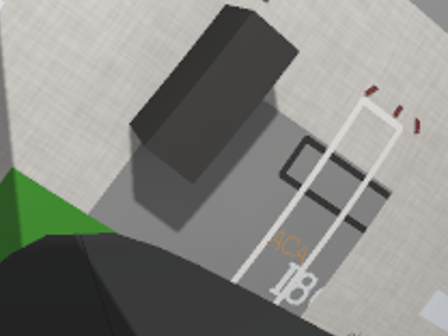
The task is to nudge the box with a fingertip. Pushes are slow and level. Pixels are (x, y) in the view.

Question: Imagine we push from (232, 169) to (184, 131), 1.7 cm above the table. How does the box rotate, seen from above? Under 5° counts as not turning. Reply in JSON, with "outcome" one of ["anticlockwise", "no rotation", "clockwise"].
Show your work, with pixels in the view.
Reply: In the view, it goes mostly left.
The center of mass is at (211, 90).
The push's line passes below the center of mass.
Pushing left, below the center of mass, turns it clockwise.
Answer: {"outcome": "clockwise"}
